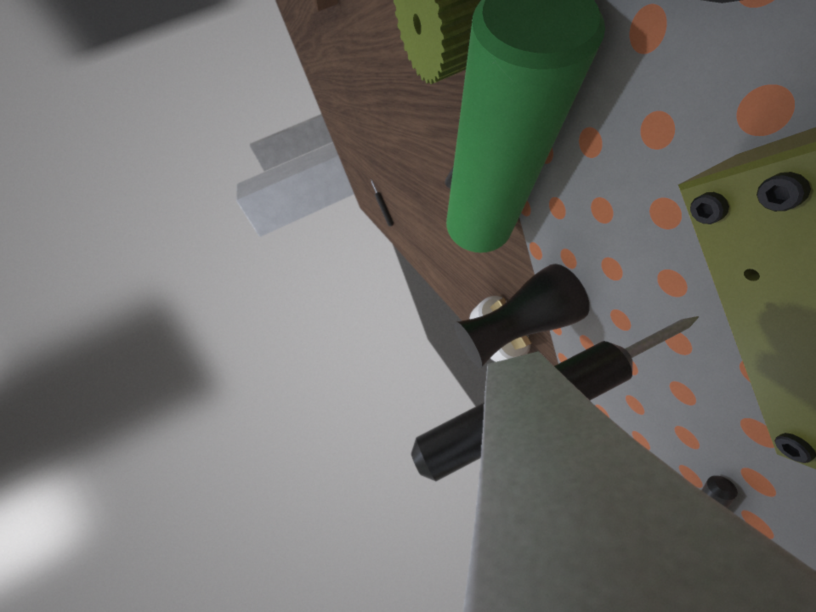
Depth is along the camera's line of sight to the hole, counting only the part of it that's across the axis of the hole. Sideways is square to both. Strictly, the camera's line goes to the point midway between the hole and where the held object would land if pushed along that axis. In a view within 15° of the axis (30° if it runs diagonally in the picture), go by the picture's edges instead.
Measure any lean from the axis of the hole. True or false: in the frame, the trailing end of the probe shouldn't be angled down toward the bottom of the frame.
False

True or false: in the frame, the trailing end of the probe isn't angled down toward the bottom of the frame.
True

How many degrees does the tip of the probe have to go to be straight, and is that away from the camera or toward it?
3°, away from the camera

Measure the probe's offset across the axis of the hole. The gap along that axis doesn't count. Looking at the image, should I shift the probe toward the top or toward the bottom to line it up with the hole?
Shift it toward the top of the image.

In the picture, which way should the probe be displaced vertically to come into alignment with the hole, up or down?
Up

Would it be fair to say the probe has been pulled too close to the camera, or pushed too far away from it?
pushed
